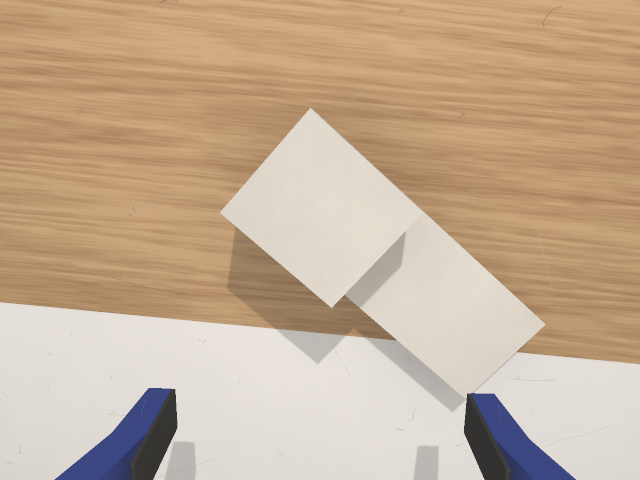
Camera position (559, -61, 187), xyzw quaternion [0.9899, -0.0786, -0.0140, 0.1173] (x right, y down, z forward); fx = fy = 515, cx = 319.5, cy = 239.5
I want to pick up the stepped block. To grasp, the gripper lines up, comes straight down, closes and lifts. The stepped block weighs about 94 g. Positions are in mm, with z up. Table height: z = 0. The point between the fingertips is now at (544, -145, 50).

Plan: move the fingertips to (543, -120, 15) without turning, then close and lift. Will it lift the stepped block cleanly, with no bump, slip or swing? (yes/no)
no

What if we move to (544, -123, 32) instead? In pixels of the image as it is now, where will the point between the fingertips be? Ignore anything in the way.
(311, 320)

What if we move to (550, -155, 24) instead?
(341, 393)

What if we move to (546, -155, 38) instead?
(331, 418)

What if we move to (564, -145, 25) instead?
(377, 361)
